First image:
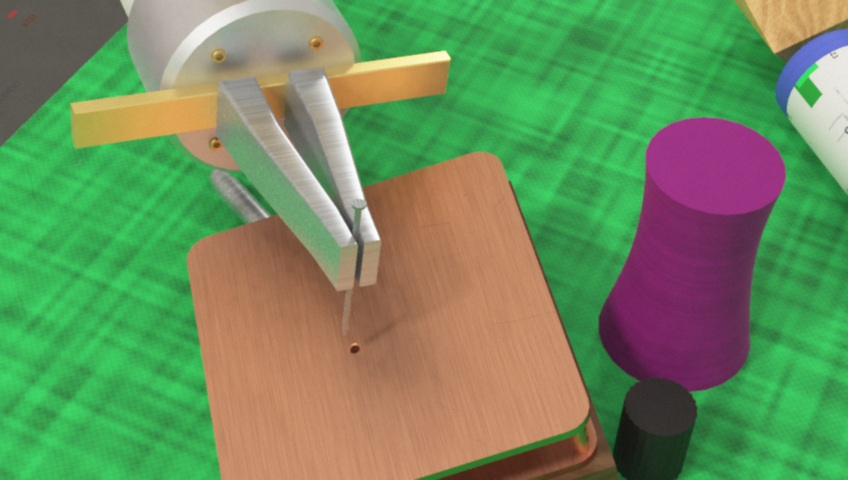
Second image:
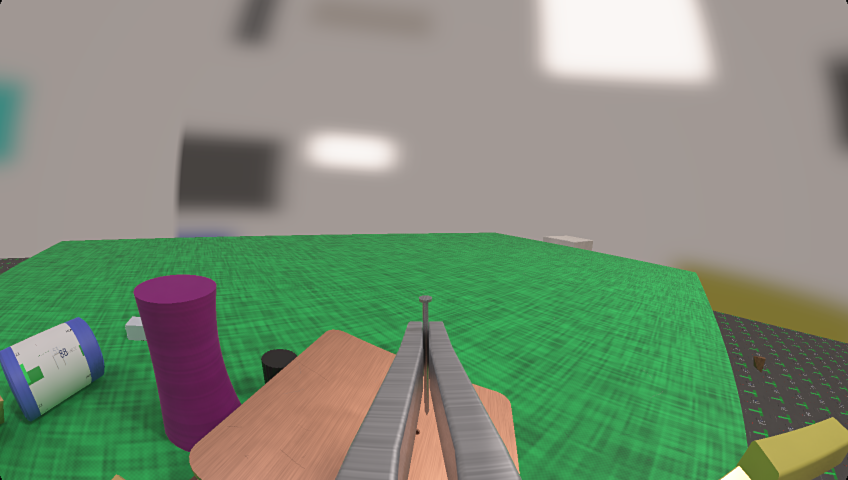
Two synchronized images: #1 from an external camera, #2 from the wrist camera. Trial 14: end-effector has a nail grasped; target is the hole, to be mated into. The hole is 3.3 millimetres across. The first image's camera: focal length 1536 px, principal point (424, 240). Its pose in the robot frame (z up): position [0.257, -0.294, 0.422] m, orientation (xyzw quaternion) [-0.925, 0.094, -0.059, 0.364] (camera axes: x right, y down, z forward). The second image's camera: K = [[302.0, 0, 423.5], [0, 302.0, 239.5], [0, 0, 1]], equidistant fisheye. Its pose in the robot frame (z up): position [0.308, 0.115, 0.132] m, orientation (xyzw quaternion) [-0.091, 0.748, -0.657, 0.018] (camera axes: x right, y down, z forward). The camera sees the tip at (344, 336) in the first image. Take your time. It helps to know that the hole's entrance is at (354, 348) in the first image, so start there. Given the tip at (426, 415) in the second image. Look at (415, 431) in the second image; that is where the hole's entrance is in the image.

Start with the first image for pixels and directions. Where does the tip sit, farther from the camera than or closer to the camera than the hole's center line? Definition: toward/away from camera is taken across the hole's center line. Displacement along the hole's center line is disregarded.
closer

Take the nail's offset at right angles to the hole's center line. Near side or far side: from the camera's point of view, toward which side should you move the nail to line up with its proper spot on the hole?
Far side

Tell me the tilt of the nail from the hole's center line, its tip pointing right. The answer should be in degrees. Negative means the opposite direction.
-20

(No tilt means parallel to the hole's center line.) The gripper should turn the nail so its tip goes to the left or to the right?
So the tip goes to the right.

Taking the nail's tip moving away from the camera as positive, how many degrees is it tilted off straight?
-3°
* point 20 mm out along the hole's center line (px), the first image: (339, 311)
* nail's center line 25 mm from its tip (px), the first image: (350, 278)
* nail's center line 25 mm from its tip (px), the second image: (426, 369)
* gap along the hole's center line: 9.8 mm
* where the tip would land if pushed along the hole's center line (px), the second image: (419, 429)
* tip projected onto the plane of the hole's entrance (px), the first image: (351, 353)

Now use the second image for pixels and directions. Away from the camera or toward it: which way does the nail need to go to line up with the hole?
toward

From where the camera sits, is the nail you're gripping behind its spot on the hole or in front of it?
Behind
